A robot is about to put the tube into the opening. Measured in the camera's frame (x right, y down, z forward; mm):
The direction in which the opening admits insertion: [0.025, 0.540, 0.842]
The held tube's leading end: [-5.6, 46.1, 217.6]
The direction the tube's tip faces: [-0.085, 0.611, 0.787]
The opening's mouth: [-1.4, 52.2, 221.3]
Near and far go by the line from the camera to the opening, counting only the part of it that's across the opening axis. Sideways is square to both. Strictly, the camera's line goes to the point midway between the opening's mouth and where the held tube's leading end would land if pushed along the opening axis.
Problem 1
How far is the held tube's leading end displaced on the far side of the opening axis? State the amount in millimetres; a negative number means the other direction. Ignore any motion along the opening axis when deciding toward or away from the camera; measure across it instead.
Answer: 4
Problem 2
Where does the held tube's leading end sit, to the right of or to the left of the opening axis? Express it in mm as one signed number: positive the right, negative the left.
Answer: -4
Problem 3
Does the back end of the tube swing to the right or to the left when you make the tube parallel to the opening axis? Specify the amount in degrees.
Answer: Left, 7°
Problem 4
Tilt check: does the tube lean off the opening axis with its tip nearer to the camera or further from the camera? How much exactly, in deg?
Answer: Nearer, 4°
